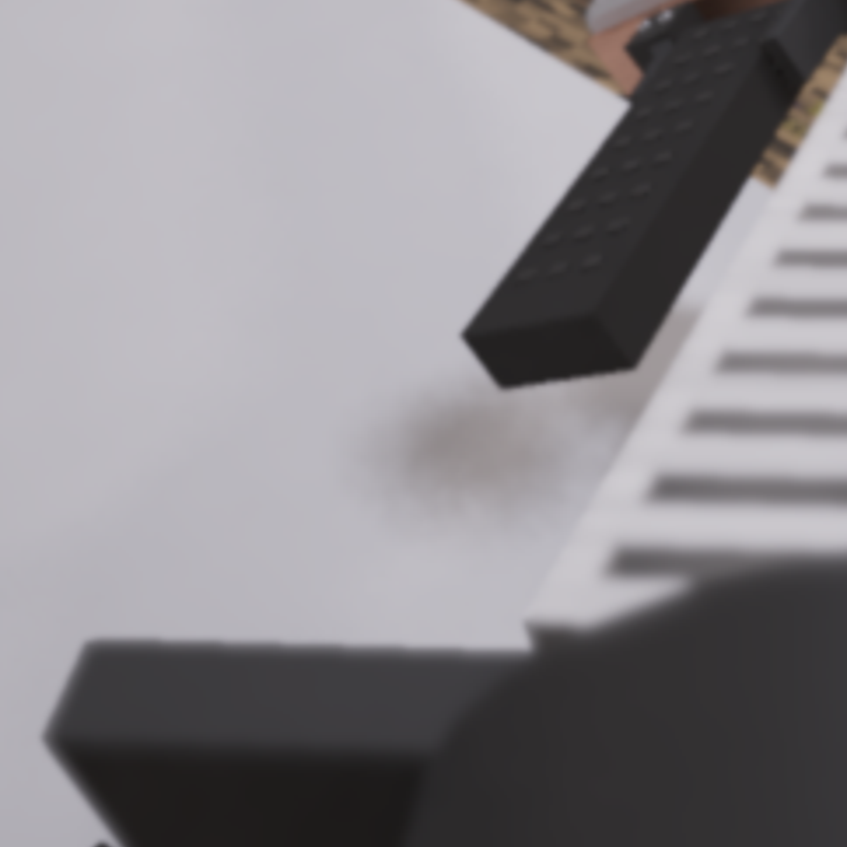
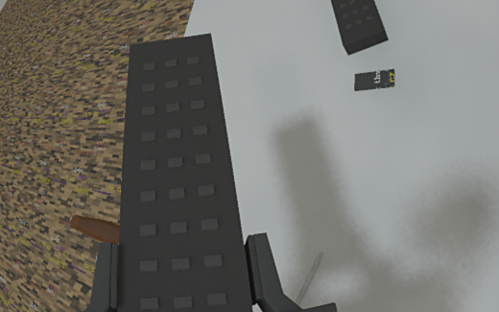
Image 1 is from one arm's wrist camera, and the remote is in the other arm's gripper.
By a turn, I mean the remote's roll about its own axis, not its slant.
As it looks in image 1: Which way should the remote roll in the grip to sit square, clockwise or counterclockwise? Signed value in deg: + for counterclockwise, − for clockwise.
6
